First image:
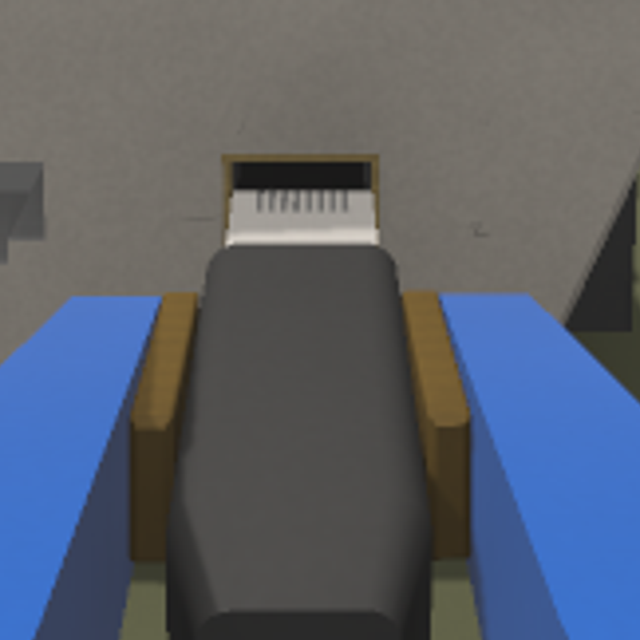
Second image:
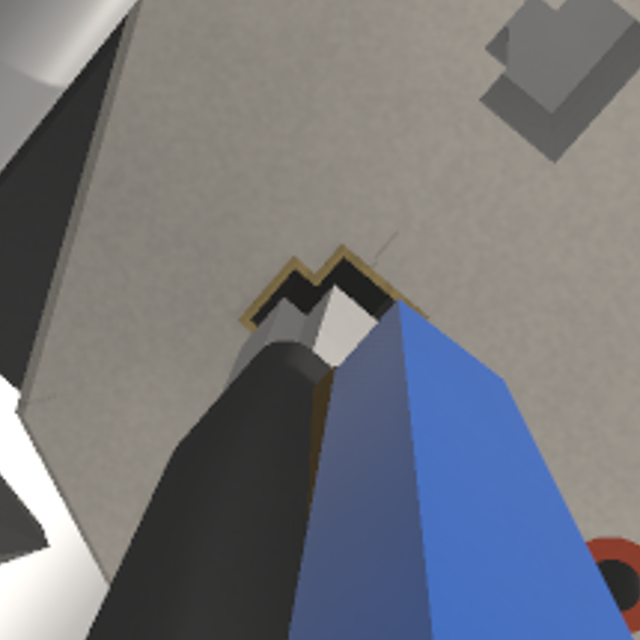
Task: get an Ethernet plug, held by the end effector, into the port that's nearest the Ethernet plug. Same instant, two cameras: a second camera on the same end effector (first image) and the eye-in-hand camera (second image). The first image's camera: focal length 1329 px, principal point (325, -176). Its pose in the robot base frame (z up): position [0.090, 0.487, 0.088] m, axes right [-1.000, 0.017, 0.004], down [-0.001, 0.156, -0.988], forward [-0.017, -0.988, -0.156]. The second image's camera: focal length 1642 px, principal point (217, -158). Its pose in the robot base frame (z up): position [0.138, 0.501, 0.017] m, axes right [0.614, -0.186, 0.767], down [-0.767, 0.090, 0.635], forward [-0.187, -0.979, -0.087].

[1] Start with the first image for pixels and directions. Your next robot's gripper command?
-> It's lined up and straight, so slide it straight in.
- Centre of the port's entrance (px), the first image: (300, 200)
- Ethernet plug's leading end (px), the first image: (302, 226)
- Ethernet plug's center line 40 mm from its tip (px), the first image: (299, 562)
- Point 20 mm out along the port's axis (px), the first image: (300, 320)
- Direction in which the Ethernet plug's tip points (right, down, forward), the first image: [-0.01, -0.16, 0.99]
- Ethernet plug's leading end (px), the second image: (320, 368)
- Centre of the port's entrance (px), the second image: (330, 343)
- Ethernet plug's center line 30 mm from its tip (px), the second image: (256, 577)
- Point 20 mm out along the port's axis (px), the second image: (294, 461)
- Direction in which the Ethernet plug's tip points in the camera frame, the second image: [0.18, -0.09, 0.98]
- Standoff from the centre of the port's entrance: 5 mm
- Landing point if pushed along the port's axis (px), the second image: (327, 343)
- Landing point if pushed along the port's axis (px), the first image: (302, 202)
